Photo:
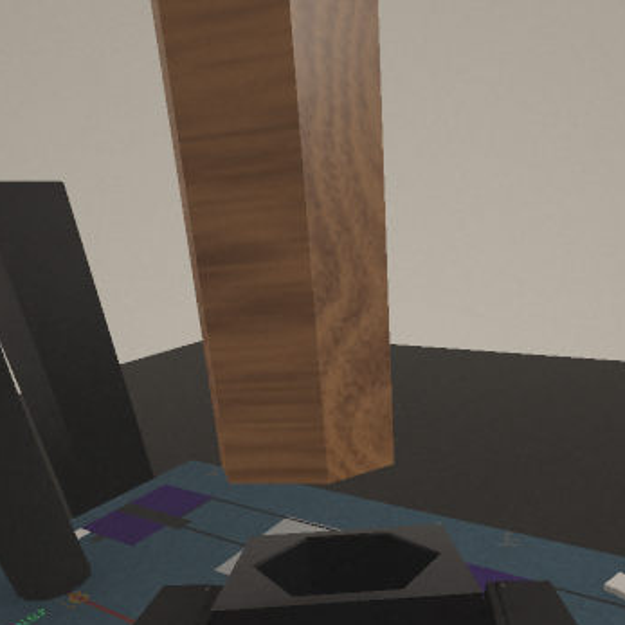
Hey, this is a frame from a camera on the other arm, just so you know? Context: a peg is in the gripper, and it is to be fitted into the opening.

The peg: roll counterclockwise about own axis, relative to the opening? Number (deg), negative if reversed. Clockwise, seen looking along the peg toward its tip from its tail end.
-14

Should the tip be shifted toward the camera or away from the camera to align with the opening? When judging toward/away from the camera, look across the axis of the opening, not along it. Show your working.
Tip at (305, 464), opening at (347, 559)
Gap along the axis ≈ 14.0 mm
Pushed straight in, it lands at (313, 554)
Its miss has a component of 7.4 px away from the camera
Scale that way ≈ 2.25 px/mm
Offset = 7.4 / 2.25 = 3.3 mm
=> Toward

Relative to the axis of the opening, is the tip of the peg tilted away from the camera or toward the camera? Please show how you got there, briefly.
If it were straight, the peg would be seen about 80° from end-on
It's seen about 78° from end-on
Its tail end leans 80 - 78 = 2° toward the camera, so its tip points away from the camera
=> Away

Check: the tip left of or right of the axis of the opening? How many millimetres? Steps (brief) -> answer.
Tip at (305, 464), opening at (347, 559)
Gap along the axis ≈ 14.0 mm
Pushed straight in, it lands at (313, 554)
Its miss has a component of 33.3 px left
Scale that way ≈ 6.61 px/mm
Offset = 33.3 / 6.61 = 5.0 mm
=> Left, 5.0 mm
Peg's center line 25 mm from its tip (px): (286, 272)
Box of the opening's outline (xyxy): [259, 533, 434, 594]
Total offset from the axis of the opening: 6.0 mm
